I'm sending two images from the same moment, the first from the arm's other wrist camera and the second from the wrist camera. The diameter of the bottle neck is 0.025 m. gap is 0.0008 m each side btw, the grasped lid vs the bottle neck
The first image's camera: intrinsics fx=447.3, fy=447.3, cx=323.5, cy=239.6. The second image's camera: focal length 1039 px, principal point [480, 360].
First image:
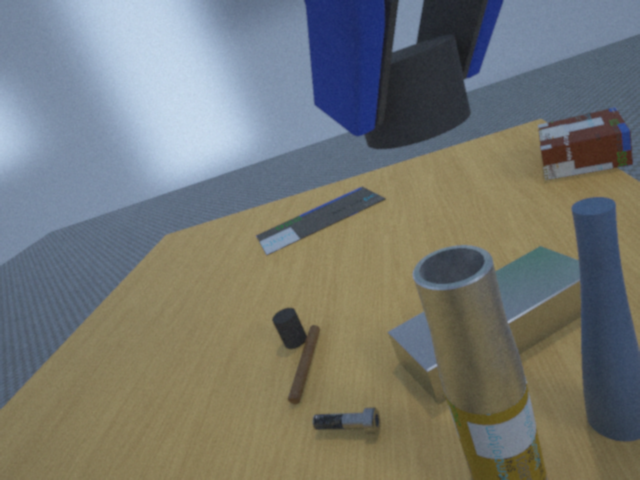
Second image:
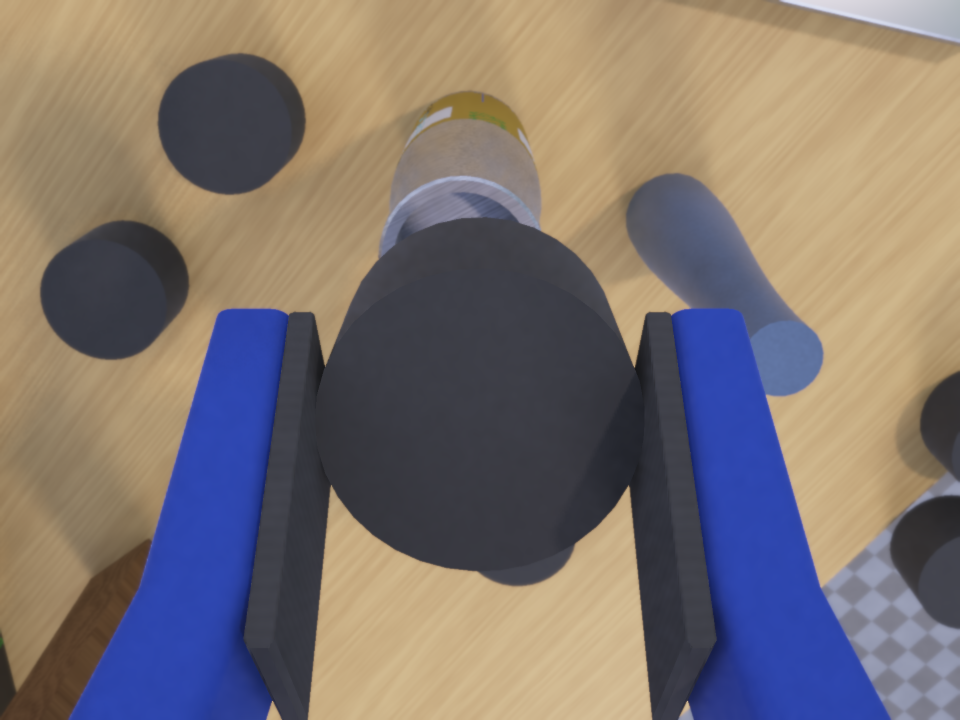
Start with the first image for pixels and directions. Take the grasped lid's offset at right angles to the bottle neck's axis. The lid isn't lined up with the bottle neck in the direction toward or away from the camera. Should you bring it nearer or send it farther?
Nearer

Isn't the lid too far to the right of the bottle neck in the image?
Yes
